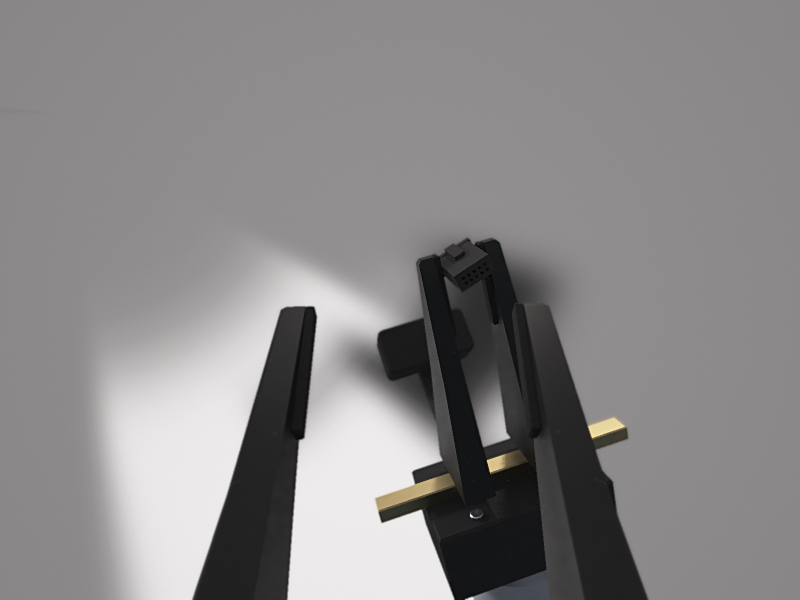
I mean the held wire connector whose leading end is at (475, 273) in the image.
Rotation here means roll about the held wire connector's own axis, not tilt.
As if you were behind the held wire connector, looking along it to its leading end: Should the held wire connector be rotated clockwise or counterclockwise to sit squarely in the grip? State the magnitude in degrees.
Counterclockwise, 17°
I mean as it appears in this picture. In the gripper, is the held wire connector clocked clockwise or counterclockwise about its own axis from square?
Counterclockwise
